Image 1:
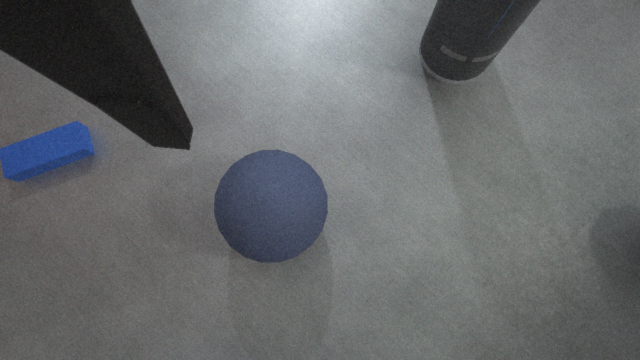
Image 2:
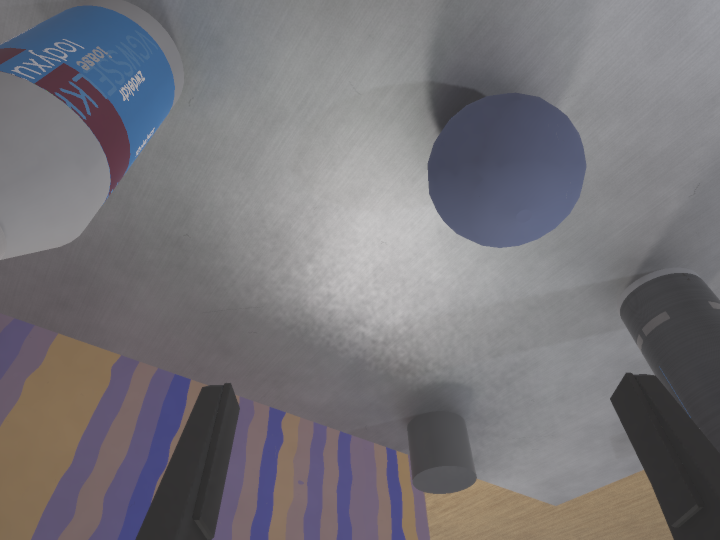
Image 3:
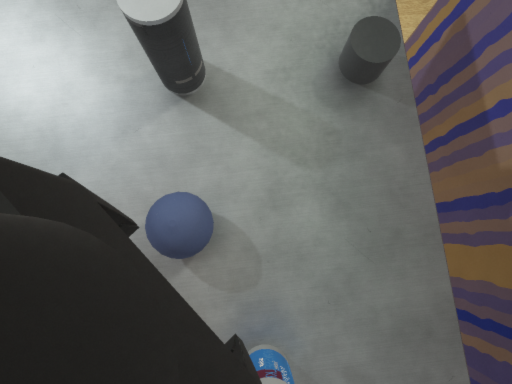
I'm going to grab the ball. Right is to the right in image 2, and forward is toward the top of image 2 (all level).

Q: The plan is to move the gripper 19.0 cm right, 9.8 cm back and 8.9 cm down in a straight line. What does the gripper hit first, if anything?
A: Nothing
